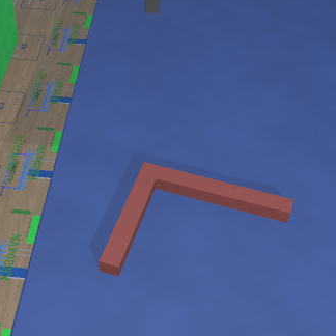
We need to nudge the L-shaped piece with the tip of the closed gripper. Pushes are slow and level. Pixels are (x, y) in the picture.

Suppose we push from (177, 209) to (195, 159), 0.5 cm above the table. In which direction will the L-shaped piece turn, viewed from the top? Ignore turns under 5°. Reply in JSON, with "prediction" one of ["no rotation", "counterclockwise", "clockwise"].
{"prediction": "no rotation"}

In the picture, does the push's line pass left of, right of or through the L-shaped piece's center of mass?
Through it

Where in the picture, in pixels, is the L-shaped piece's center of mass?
(178, 204)

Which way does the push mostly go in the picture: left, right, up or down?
up
